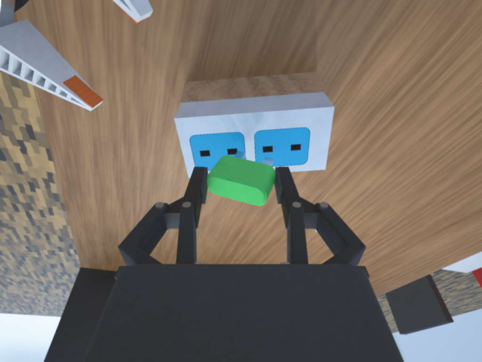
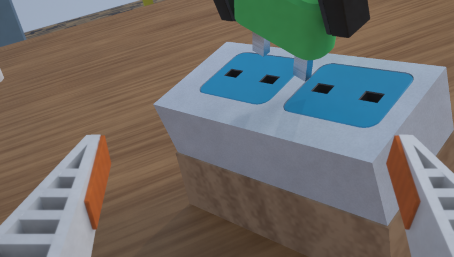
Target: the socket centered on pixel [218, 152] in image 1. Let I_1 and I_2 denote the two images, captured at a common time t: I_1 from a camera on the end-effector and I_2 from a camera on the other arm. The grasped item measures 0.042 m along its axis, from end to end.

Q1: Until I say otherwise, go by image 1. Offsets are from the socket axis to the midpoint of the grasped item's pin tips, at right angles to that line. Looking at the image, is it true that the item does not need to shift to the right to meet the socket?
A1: Yes
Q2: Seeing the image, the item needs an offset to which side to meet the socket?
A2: The left
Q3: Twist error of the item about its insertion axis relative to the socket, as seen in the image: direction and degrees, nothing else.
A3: clockwise 4.4°
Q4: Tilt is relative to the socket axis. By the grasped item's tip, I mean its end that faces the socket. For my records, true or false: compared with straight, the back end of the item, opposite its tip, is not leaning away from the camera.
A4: False
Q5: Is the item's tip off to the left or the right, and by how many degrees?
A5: The right, 21.7°
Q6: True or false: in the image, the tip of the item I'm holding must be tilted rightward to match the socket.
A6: False
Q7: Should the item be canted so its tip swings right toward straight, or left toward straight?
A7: Left
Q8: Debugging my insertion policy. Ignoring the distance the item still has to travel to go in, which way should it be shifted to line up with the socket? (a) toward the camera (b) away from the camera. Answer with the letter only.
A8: b
